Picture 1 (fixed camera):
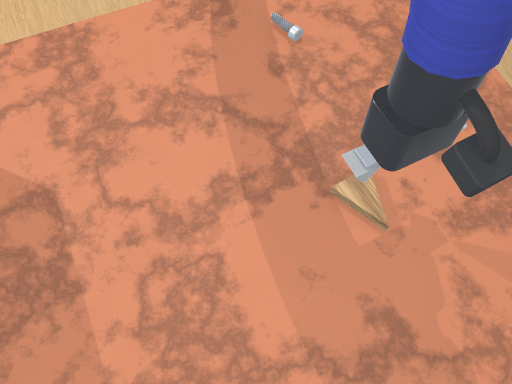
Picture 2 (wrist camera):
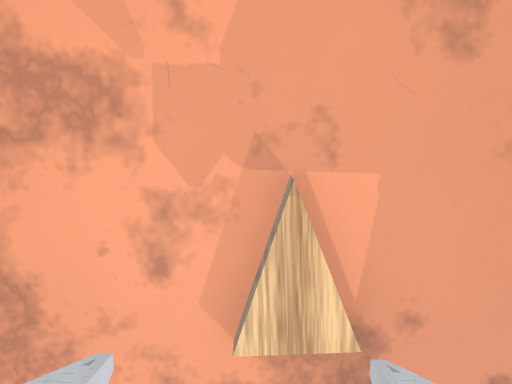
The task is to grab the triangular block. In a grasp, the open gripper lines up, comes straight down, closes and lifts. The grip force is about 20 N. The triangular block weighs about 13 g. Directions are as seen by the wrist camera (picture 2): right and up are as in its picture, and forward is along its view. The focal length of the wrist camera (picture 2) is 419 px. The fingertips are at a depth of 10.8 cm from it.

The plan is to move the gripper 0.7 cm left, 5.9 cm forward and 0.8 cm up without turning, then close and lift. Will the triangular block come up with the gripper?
No

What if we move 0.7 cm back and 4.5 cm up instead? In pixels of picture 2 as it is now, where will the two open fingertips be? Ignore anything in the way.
[104, 183] and [377, 192]

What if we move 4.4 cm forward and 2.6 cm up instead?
[154, 239] and [337, 245]
